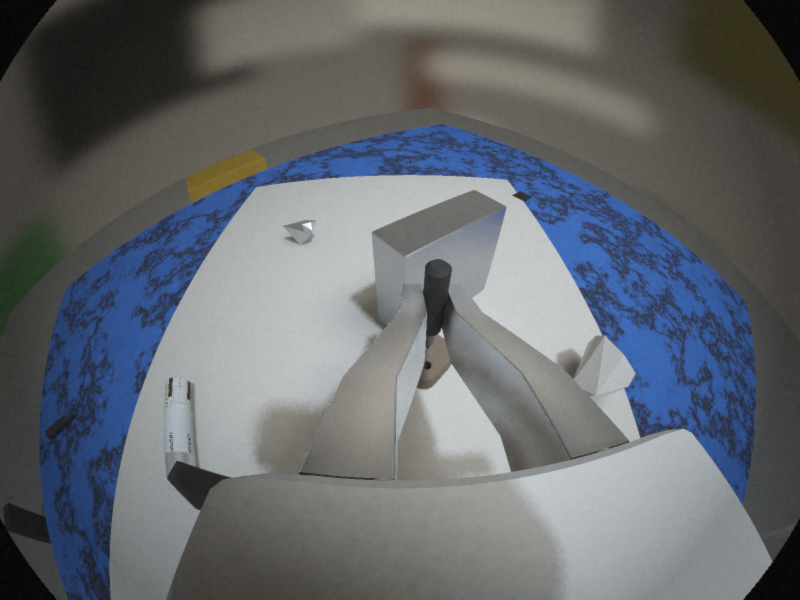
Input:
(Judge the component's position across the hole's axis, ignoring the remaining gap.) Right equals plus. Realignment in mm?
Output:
1.2 mm
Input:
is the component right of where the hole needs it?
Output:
no
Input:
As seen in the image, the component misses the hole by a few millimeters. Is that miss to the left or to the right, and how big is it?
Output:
To the left, 1.2 mm
